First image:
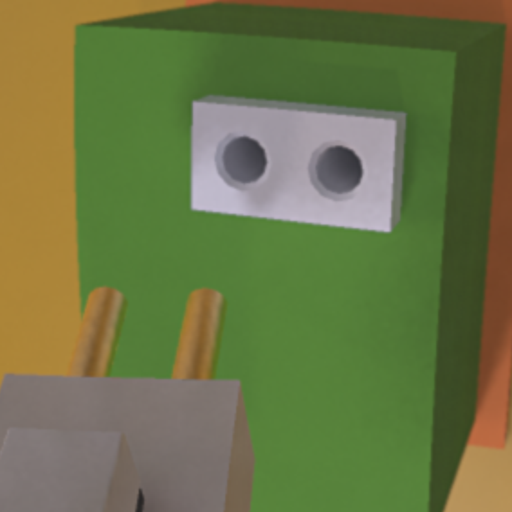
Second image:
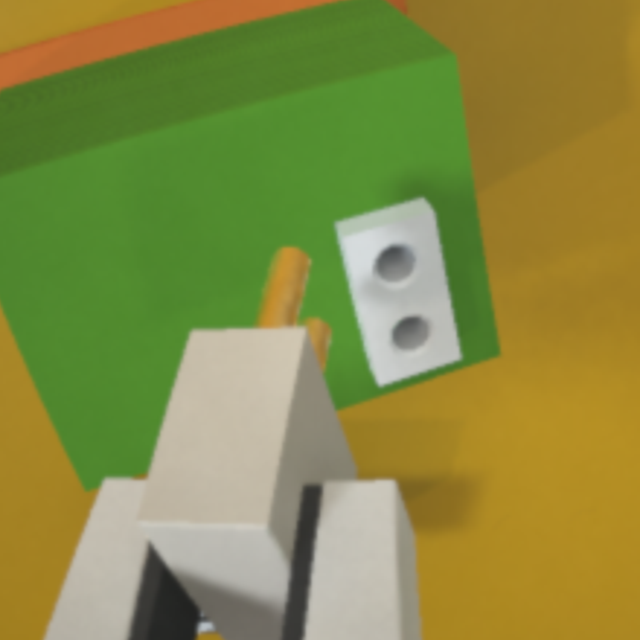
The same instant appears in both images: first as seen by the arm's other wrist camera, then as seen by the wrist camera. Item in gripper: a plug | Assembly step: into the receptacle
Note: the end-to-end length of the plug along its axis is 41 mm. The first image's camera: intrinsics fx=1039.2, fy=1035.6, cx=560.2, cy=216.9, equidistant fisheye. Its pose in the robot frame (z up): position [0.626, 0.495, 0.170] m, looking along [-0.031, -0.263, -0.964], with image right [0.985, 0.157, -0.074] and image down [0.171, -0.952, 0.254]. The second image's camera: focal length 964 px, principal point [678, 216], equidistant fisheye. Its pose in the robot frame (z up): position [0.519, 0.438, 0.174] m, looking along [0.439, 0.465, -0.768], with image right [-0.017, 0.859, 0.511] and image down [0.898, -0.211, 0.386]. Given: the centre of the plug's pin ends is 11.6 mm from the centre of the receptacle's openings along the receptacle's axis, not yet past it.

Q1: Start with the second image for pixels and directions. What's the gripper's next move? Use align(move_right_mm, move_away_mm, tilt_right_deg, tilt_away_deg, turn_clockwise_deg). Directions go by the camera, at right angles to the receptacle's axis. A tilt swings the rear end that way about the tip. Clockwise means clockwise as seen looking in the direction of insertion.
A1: align(12.0, 15.0, 26, -8, 0)
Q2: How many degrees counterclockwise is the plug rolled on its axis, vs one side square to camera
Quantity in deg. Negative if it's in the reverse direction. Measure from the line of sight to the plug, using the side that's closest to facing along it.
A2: 23
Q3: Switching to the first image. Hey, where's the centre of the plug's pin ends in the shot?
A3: [157, 302]
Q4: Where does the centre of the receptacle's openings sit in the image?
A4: [289, 166]
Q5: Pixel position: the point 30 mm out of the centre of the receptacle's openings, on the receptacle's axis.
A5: [185, 234]
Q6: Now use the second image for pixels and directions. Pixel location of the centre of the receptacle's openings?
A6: [404, 301]
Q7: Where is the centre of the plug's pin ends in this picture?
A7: [303, 297]
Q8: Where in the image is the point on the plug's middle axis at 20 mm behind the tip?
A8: [274, 424]
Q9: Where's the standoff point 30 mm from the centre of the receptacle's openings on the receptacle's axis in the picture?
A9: [477, 417]
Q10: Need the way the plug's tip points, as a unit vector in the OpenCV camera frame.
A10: [-0.11, -0.64, 0.76]
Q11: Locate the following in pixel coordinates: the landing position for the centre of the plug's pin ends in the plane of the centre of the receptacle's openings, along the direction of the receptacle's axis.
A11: [287, 257]
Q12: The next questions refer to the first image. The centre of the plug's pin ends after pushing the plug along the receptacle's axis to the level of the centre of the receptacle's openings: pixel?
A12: [196, 272]
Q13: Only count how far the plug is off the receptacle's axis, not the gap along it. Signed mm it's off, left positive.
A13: 13.5 mm
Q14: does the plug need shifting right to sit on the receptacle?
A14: yes
